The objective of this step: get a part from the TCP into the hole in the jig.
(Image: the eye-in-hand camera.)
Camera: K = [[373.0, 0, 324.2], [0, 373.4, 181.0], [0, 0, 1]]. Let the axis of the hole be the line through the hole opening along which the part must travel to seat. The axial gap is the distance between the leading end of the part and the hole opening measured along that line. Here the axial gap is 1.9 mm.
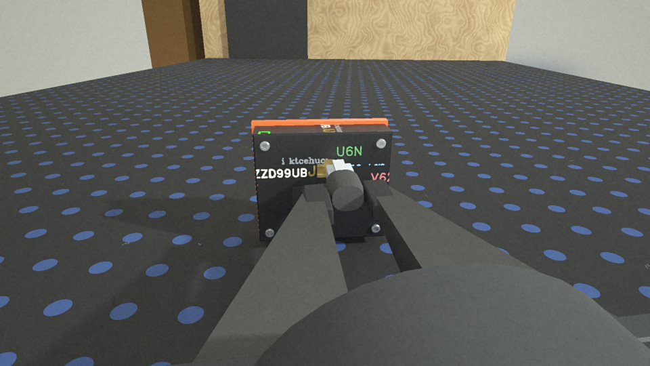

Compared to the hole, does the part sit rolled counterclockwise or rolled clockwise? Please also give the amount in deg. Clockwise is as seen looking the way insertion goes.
Counterclockwise, 2.8 degrees
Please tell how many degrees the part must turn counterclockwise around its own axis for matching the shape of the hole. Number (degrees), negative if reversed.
-2.8
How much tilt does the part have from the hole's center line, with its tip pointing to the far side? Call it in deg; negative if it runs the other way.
0.0
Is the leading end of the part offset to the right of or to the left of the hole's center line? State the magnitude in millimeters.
Right, 3.9 mm
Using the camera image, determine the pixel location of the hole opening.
(329, 170)
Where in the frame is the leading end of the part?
(338, 170)
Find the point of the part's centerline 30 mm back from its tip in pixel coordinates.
(347, 196)
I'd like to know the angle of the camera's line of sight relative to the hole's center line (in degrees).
21.2 degrees
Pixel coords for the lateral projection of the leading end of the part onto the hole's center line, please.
(329, 171)
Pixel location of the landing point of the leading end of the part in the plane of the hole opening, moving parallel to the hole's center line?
(337, 169)
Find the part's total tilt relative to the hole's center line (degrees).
0.1 degrees
